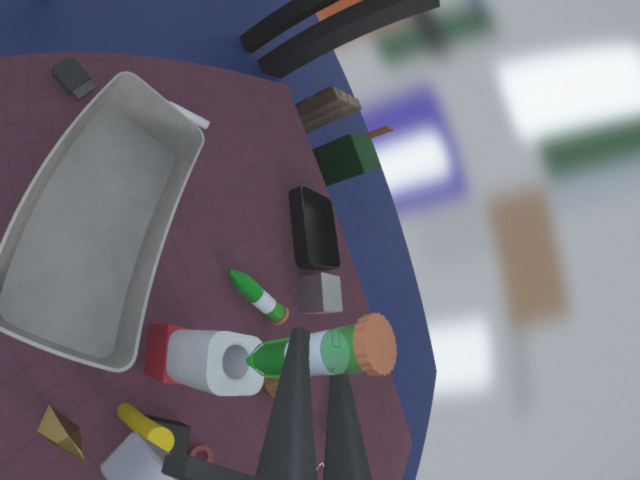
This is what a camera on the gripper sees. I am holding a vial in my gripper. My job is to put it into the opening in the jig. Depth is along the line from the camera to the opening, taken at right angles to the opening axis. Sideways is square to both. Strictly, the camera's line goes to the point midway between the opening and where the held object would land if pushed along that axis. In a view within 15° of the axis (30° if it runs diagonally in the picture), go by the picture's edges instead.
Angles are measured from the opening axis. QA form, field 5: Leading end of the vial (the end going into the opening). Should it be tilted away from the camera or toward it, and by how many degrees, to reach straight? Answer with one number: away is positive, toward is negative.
-9°
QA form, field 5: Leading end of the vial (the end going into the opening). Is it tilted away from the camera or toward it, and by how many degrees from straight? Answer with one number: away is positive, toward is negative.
9°
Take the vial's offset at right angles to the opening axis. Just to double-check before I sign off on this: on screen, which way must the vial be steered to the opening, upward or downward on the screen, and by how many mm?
Downward, 1.6 mm
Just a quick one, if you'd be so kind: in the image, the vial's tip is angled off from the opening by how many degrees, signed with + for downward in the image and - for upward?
+5°
